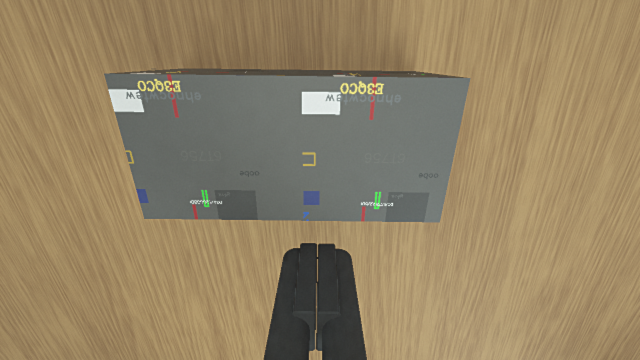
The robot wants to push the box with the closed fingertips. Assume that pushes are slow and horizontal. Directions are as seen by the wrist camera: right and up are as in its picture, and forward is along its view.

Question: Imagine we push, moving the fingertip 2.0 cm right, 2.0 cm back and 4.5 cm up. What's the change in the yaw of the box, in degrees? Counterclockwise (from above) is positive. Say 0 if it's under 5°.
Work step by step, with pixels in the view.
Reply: The push goes from (317, 259) to (371, 153).
In the view, it goes mostly up.
The center of mass is at (296, 135).
The push's line passes right of the center of mass.
Pushing up, right of the center of mass, turns it counterclockwise.
Answer: 27

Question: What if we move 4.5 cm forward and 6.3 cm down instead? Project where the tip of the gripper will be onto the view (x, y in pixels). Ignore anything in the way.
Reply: (318, 343)

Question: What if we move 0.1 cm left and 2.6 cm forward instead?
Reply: (316, 245)
